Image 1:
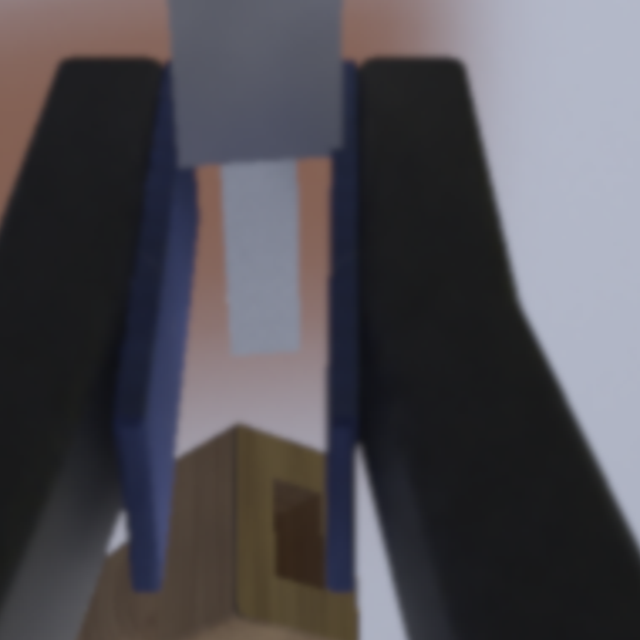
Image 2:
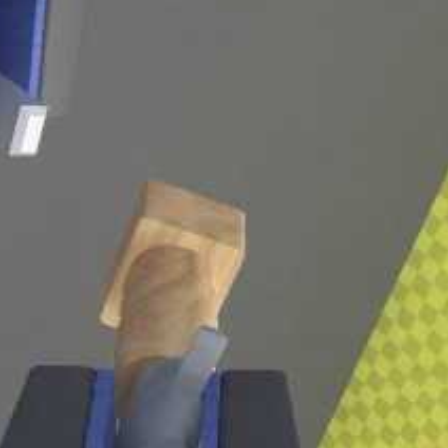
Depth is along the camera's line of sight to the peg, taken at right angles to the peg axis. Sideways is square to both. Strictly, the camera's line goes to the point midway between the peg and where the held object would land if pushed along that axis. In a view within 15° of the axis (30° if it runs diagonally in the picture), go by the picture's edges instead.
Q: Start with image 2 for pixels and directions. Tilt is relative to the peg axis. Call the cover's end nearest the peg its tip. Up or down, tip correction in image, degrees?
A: Down 26°
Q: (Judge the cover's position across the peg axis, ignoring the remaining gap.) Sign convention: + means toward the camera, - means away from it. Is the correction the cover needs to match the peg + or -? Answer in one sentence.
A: The correction is +.
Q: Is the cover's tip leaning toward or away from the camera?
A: It's leaning away from the camera.
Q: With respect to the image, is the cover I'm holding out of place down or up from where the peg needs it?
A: down
